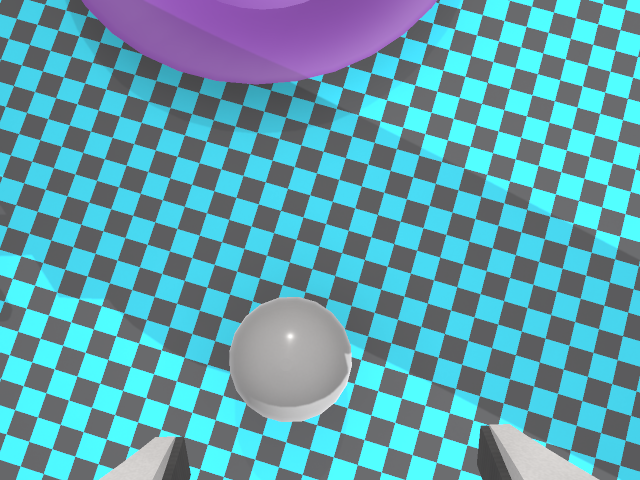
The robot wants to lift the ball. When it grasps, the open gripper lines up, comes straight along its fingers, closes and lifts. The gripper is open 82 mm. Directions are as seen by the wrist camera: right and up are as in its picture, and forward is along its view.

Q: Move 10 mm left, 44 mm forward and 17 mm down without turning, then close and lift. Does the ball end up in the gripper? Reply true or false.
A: false

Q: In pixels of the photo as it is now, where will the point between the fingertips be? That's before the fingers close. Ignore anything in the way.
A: [301, 448]

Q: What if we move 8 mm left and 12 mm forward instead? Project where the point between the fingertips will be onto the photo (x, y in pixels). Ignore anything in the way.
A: [306, 433]
